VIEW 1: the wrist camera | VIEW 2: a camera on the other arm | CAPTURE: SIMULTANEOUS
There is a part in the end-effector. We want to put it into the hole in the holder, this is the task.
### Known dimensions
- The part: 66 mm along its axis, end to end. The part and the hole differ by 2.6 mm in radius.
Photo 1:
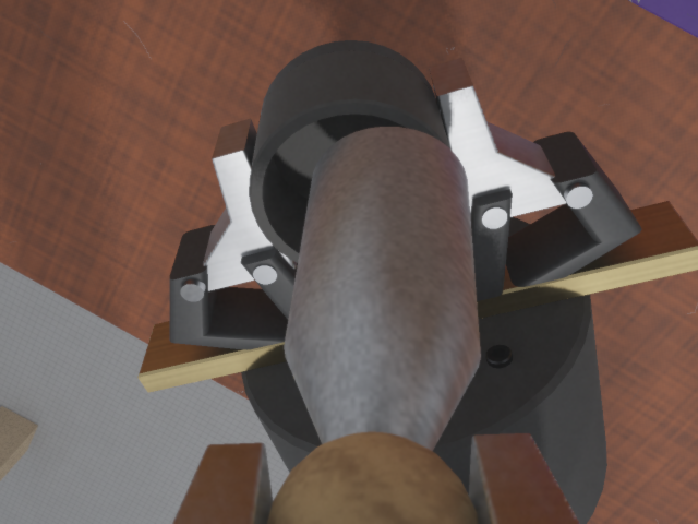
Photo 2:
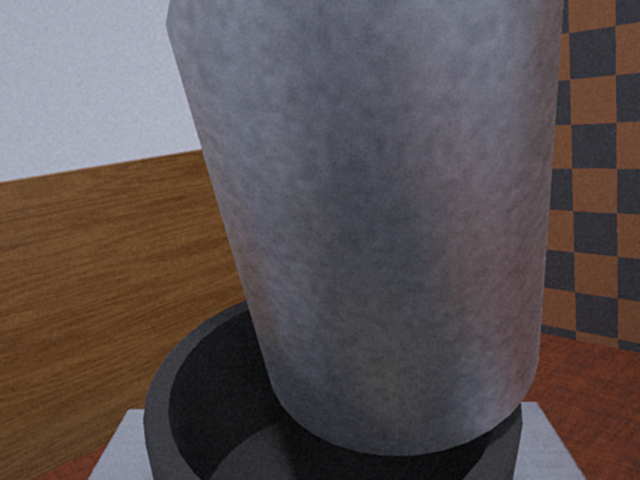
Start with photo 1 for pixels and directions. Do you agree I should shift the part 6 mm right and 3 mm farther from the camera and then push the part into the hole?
No. That move goes the wrong way. Tilt the part's back end 6° right and 8° closer to the camera, pivoting on its leading end. Move the part 6 mm left and 3 mm farther from the camera. Then slide it straight in.
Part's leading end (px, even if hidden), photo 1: [389, 189]
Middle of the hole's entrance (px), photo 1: [353, 197]
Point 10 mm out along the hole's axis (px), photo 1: [355, 233]
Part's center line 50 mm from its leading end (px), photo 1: [374, 495]
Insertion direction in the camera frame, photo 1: [-0.02, -0.62, 0.78]
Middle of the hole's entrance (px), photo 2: [331, 383]
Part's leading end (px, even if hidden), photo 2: [398, 344]
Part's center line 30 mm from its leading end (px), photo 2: [361, 15]
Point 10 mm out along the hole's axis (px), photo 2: [329, 293]
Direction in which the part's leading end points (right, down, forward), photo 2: [0.15, 0.80, 0.58]
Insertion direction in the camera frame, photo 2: [0.02, 0.87, 0.49]
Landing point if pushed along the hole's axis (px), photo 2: [397, 369]
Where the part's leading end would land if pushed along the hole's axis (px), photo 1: [388, 178]
